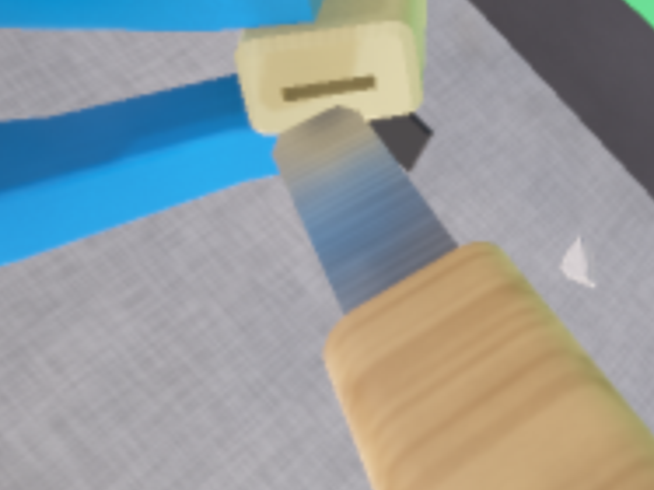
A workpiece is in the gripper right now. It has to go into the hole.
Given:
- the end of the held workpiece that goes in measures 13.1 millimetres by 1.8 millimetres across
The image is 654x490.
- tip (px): (309,121)
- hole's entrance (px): (329,88)
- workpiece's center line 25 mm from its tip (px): (341,175)
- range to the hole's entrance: 19.1 cm
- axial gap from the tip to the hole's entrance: 5.8 mm
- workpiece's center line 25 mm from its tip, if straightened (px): (288,225)
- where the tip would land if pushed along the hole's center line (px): (313,100)
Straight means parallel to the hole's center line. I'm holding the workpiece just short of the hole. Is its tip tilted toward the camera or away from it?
Away from the camera.
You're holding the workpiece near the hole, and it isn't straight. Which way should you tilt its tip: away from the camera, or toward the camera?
toward
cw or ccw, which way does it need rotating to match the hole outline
cw
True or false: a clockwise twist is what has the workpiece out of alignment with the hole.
False
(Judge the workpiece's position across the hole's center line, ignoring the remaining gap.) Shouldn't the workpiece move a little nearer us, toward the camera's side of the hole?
Yes
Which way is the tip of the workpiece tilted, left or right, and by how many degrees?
Left, 12.5 degrees
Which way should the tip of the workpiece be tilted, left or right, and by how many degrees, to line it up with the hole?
Right, 12.5 degrees
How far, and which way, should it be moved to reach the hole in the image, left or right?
2.0 mm right
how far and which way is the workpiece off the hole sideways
2.0 mm left
